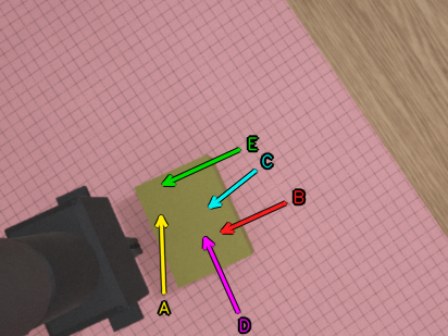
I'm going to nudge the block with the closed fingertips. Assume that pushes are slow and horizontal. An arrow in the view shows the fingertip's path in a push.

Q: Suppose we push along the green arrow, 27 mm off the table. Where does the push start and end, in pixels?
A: From [238, 149] to [164, 183]

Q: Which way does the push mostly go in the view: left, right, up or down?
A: left

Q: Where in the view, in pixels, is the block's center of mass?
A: [196, 220]

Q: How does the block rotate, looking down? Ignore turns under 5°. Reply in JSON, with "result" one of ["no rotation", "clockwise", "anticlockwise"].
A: {"result": "anticlockwise"}
